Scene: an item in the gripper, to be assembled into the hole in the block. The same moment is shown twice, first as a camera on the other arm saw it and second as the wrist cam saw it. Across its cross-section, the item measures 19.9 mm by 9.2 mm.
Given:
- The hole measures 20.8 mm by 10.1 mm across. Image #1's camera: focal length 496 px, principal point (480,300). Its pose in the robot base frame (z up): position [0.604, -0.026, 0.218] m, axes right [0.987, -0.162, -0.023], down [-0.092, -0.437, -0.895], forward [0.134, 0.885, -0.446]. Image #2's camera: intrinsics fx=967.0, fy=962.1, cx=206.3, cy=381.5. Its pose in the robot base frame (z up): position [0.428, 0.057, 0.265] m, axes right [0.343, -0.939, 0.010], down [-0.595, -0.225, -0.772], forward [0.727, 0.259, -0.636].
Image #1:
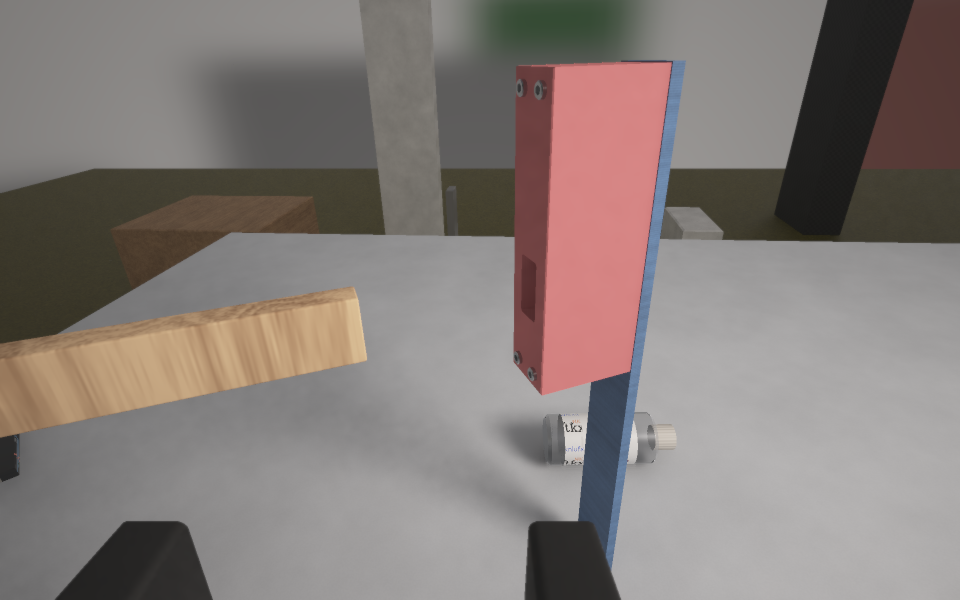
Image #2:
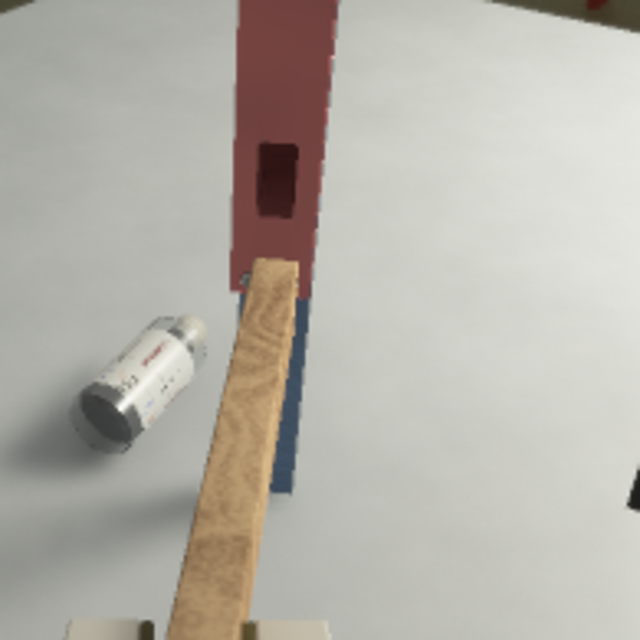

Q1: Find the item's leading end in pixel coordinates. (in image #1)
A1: (360,323)
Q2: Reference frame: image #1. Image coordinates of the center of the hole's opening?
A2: (528,288)
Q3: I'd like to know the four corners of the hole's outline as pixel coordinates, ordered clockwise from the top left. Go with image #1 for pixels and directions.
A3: (521,253), (536,264), (534,323), (521,310)
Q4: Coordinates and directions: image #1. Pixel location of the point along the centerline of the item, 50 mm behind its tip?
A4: (159,361)
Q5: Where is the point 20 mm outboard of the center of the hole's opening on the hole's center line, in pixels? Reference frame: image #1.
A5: (470,299)
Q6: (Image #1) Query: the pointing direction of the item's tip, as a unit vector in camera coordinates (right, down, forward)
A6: [0.94, -0.17, 0.30]
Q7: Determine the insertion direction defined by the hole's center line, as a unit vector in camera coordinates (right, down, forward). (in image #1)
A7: [0.93, -0.18, 0.32]
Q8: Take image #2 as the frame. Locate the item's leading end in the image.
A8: (273,299)
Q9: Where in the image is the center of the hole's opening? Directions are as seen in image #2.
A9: (276,181)
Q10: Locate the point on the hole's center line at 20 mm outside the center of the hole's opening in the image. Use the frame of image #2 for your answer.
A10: (269,220)
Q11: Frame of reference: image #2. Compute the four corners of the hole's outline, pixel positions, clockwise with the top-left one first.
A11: (258,141), (299,144), (293,218), (254,216)
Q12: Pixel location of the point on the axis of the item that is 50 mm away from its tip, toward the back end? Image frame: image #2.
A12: (242,464)
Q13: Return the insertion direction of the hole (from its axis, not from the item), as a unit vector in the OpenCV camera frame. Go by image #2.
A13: [0.13, -0.63, 0.77]
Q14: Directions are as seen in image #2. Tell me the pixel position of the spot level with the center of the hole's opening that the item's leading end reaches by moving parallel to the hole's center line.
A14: (291,177)
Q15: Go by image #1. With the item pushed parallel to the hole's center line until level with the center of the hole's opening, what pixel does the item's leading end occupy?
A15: (533,289)
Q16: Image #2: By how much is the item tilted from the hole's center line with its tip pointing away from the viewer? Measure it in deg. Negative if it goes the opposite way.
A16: 0
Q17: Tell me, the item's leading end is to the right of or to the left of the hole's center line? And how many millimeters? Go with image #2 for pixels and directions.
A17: Right, 3.7 mm
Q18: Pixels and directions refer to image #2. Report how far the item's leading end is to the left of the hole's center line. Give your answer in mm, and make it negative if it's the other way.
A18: -3.7
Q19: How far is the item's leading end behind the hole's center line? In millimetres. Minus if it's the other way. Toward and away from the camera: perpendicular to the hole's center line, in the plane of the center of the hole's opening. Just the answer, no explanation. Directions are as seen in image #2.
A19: -1.6
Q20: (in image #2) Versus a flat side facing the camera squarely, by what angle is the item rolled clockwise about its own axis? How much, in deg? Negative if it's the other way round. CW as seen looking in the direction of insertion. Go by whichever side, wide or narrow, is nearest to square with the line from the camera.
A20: -6
